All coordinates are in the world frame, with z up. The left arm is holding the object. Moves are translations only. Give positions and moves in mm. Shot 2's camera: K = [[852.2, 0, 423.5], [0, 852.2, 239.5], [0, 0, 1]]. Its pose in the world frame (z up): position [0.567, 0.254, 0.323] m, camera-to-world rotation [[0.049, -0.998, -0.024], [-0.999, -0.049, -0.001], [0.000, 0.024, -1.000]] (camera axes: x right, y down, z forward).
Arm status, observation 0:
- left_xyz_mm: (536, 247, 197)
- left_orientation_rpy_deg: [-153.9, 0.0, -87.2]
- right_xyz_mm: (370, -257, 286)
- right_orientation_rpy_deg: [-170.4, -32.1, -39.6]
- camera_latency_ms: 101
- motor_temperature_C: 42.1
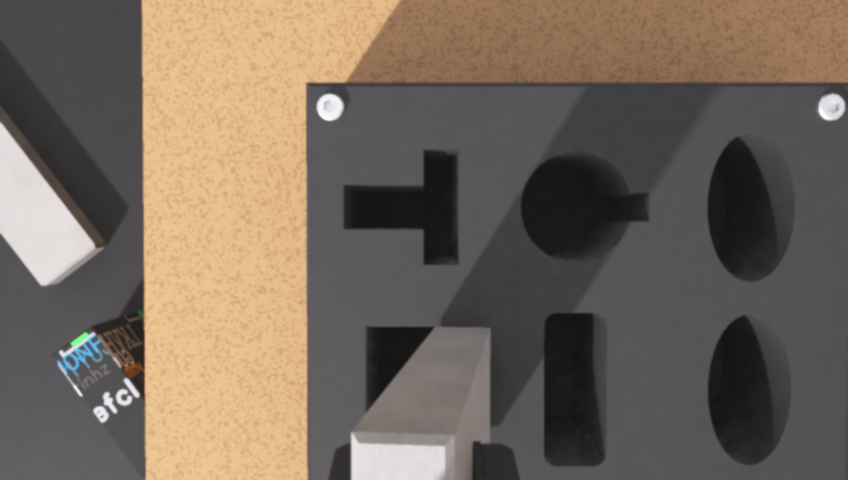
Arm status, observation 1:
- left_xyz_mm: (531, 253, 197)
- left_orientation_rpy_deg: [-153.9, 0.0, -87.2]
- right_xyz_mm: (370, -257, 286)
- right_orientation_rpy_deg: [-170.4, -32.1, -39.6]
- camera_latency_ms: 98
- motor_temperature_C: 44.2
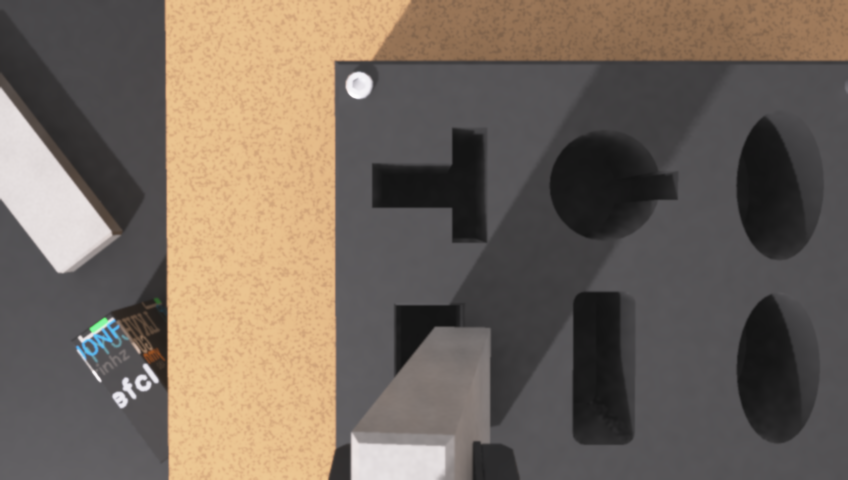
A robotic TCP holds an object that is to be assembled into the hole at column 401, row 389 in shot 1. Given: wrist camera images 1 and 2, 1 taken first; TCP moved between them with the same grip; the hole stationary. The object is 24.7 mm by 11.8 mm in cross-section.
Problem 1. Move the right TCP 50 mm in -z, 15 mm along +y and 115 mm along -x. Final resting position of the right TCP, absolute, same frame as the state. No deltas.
(255, -242, 236)
